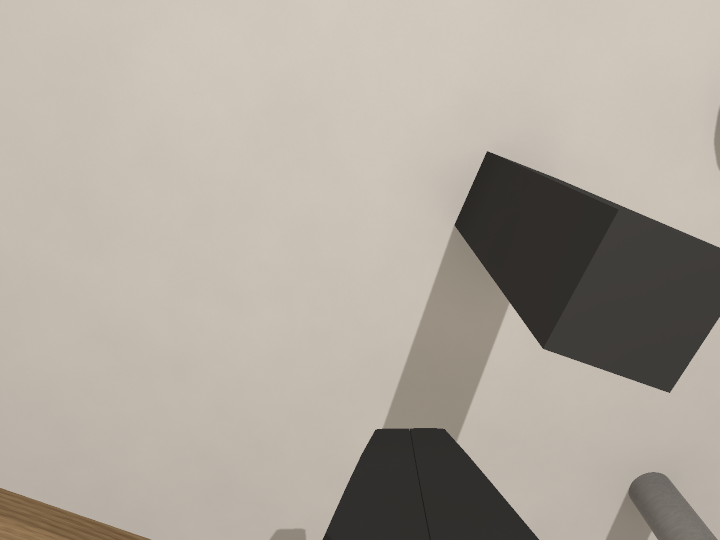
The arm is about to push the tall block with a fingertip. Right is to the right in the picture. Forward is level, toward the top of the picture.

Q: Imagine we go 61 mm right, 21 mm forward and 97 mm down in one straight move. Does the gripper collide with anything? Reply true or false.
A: true
